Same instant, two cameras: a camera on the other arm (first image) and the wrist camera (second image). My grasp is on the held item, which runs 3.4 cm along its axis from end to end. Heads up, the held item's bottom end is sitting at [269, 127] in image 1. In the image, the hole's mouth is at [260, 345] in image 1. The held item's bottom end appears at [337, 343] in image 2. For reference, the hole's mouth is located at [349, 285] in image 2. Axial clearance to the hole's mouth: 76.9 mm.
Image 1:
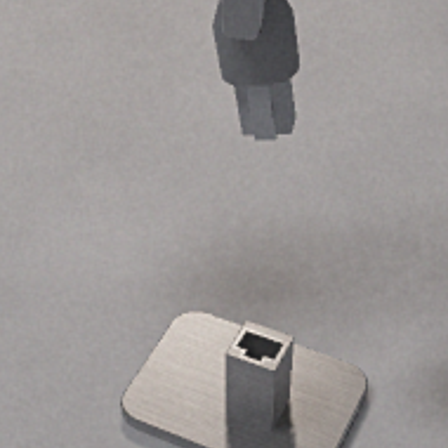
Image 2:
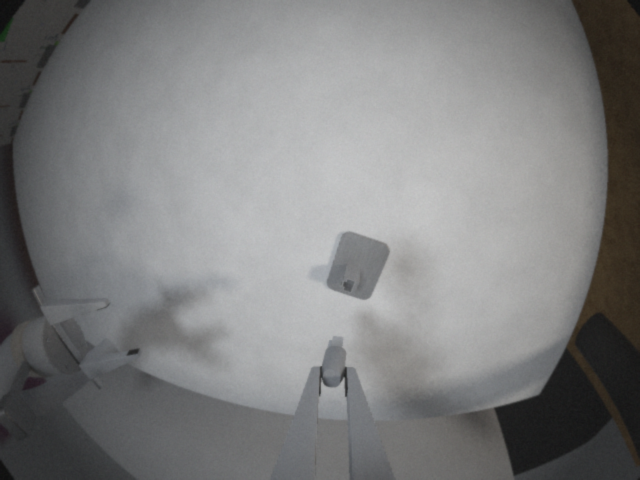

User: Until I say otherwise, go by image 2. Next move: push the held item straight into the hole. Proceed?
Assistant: No. Swing the held item's back end 10° to the far side, pivoting on its tip. Roll it 14° clockwise, as seen from its back end. Then guide it straight in.
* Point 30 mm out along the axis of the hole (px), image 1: [263, 269]
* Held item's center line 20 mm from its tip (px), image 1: [257, 51]
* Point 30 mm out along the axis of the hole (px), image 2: [345, 303]
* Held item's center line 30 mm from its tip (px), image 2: [332, 373]
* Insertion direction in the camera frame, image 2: [0.17, -0.34, 0.92]
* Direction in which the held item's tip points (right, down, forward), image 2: [0.13, -0.18, 0.98]
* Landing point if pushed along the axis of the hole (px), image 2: [349, 285]
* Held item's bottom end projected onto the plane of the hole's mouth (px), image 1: [259, 345]
